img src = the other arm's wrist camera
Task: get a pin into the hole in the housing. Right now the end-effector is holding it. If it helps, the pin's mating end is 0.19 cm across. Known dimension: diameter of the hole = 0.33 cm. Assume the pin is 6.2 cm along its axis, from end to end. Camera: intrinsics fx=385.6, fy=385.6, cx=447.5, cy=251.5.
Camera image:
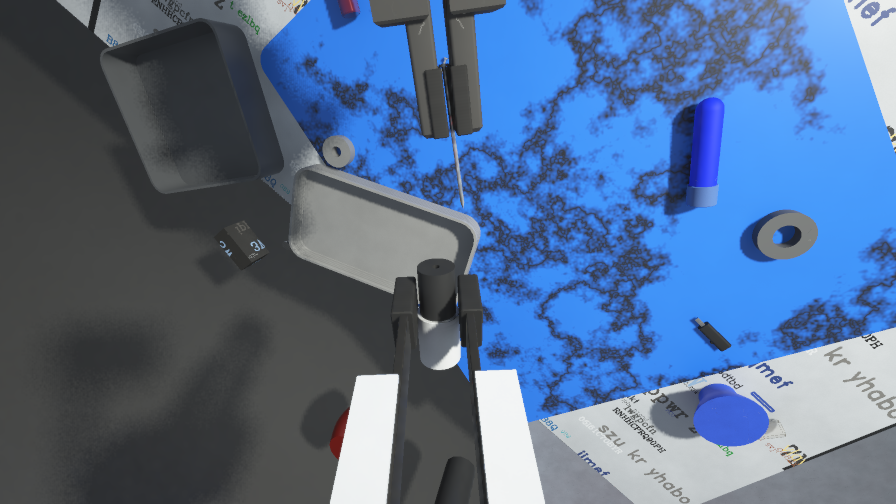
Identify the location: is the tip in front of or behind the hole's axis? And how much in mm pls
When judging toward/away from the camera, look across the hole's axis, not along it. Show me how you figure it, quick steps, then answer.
Tip at [463, 208], hole at [435, 266]
Gap along the axis ≈ 16.0 mm
Pushed straight in, it lands at [463, 239]
Its miss has a component of 26.5 px away from the viewer
Scale that way ≈ 0.92 px/mm
Offset = 26.5 / 0.92 = 28.8 mm
Final answer: 28.8 mm behind

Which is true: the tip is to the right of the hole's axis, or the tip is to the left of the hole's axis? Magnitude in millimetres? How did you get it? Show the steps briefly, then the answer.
Tip at [463, 208], hole at [435, 266]
Gap along the axis ≈ 16.0 mm
Pushed straight in, it lands at [463, 239]
Its miss has a component of 28.4 px to the right
Scale that way ≈ 2.18 px/mm
Offset = 28.4 / 2.18 = 13.0 mm
Final answer: 13.0 mm right
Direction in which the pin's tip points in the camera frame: [0.14, 0.89, 0.43]
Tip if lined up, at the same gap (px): [434, 231]
